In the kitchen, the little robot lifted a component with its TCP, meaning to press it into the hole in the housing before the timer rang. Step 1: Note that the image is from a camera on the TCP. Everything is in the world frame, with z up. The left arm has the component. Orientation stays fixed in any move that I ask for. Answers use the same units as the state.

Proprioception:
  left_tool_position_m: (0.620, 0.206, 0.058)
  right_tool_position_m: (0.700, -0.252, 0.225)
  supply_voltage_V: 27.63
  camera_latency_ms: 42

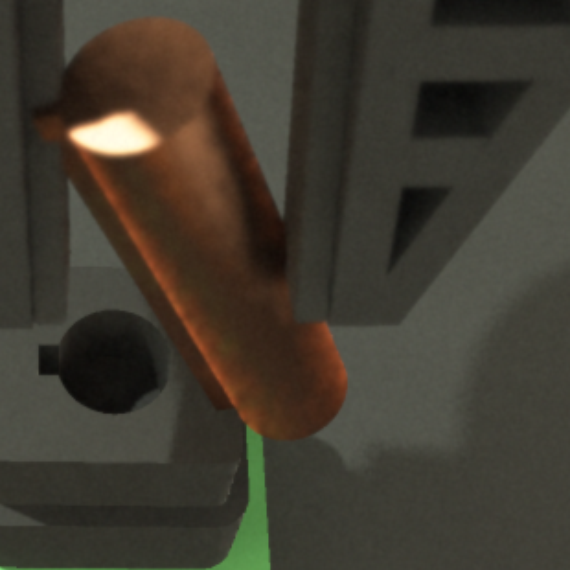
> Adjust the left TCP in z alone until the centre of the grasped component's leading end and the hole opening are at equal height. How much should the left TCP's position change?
(0.000, 0.000, -0.004)
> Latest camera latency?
42 ms
